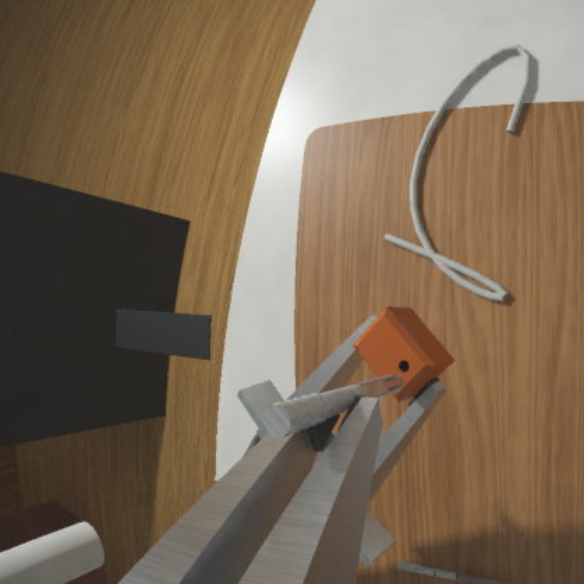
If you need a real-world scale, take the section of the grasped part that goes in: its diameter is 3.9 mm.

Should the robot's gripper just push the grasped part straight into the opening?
No. Swing the grasped part's rear end 11° further from the camera, pivoting on its tip. Move the grasped part 5 mm toward the top of the picture and 1 mm nearer to the camera. Then slide it straight in.
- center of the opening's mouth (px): (404, 366)
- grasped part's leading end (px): (399, 381)
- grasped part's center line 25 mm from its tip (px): (377, 388)
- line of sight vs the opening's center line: 27°
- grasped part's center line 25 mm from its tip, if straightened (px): (364, 391)
